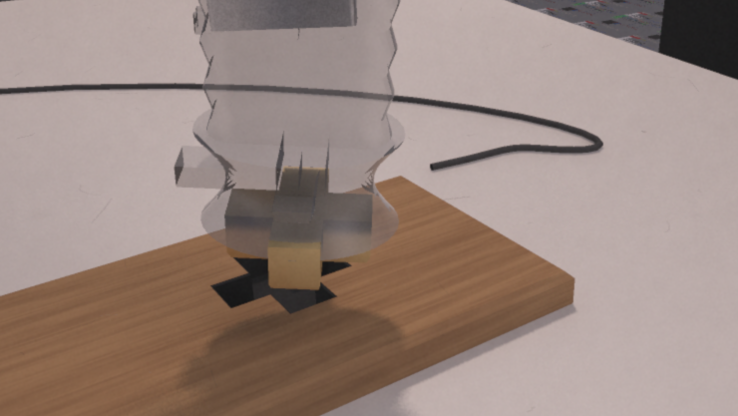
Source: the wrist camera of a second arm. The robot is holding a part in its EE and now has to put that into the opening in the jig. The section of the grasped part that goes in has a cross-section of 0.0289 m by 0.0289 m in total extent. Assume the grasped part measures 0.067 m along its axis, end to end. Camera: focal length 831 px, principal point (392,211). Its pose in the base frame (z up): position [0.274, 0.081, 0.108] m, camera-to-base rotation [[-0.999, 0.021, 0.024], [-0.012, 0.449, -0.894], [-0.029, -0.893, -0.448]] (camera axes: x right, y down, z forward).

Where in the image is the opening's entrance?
(282,275)
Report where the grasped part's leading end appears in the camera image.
(300,246)
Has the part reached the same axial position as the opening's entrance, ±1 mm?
no
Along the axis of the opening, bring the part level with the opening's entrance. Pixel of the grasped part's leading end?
(306,309)
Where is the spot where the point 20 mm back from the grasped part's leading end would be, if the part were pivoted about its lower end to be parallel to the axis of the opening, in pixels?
(292,157)
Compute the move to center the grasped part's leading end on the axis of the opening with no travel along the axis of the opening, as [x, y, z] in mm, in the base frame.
[7.2, -14.3, 0.0]
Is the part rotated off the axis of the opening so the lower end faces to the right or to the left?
left
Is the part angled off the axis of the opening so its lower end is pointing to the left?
yes
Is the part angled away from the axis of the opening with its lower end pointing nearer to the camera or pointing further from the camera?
further
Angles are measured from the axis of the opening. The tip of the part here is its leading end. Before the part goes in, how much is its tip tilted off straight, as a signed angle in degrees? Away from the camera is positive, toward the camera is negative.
+9°
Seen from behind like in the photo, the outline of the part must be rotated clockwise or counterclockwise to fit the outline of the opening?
counterclockwise
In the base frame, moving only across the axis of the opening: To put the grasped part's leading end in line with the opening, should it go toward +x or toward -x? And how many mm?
7 mm +x
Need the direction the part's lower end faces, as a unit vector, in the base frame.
[0.09, -0.14, -0.99]
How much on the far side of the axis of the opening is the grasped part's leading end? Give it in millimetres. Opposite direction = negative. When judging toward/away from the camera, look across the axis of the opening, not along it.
-15
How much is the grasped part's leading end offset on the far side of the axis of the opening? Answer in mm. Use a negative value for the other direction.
-15
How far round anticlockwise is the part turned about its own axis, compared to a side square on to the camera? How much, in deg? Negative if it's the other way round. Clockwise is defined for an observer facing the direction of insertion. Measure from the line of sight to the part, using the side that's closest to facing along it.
-5
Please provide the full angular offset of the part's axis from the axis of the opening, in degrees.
9
